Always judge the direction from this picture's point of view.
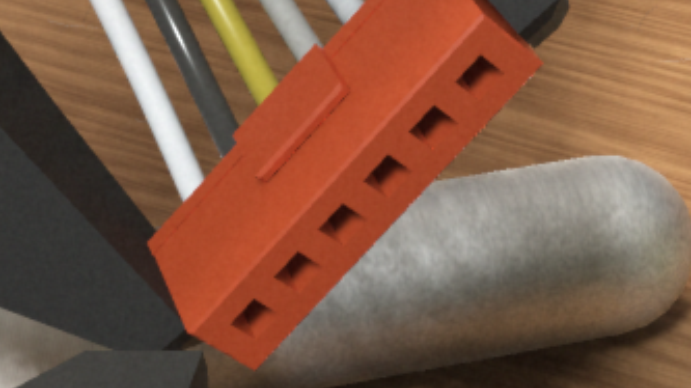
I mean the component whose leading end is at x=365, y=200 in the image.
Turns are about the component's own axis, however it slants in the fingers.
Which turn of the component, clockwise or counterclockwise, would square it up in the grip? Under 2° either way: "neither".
clockwise
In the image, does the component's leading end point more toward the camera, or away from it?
toward
